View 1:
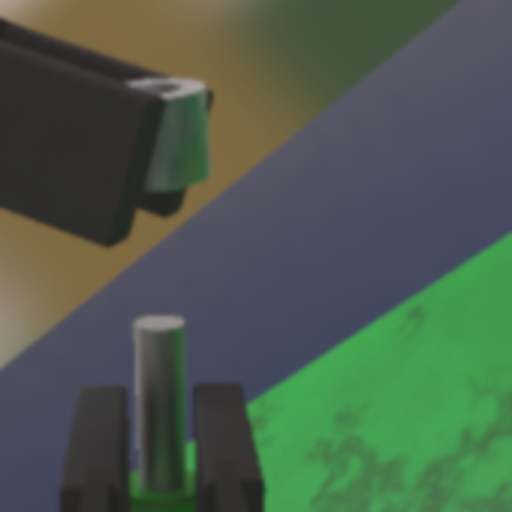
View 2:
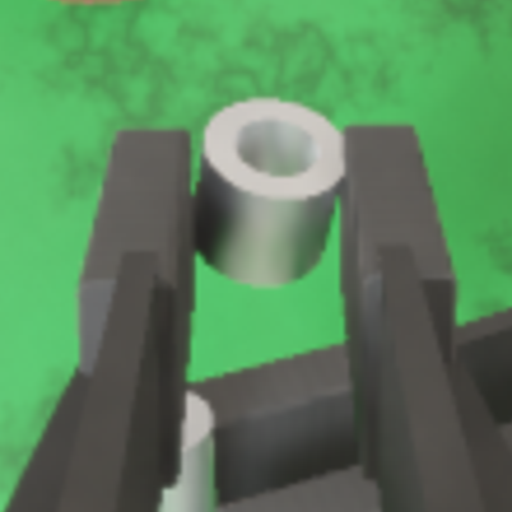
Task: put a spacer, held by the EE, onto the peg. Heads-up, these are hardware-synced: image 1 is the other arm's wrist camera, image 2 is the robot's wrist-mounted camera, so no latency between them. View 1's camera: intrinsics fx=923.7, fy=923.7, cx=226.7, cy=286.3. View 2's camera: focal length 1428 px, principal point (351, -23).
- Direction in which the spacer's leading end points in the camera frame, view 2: [-0.19, 0.81, 0.56]

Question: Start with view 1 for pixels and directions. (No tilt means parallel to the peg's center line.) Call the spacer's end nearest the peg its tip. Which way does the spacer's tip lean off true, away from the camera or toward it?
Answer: Away

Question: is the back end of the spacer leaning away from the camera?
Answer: no
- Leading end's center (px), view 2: (257, 235)

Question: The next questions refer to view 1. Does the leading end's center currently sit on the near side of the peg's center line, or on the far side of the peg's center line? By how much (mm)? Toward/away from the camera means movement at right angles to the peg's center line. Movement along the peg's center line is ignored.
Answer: Near side, 12.6 mm
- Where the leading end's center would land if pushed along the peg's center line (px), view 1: (163, 341)
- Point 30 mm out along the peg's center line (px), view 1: (156, 170)
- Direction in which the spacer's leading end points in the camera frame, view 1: [0.06, 0.92, 0.39]
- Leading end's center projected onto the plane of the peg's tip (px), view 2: (260, 390)
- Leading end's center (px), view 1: (160, 177)
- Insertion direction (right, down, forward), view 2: [-0.02, 0.83, 0.56]
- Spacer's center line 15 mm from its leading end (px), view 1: (152, 92)

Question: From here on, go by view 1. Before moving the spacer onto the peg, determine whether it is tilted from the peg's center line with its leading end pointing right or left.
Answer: Right

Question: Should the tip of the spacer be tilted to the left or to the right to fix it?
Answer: The tip should be tilted to the left.
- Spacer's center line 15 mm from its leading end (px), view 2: (275, 150)
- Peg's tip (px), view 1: (159, 322)
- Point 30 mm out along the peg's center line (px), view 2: (165, 266)
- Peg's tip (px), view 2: (176, 420)
